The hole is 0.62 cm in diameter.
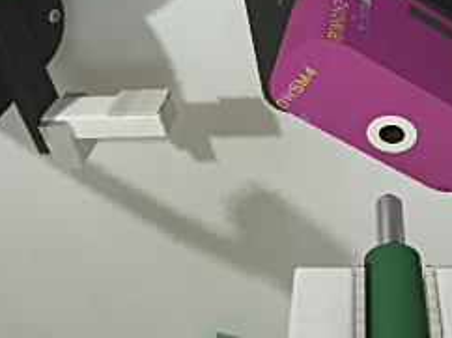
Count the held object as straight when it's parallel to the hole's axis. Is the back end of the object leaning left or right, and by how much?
Right, 4°
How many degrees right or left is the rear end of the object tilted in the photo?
4° right.
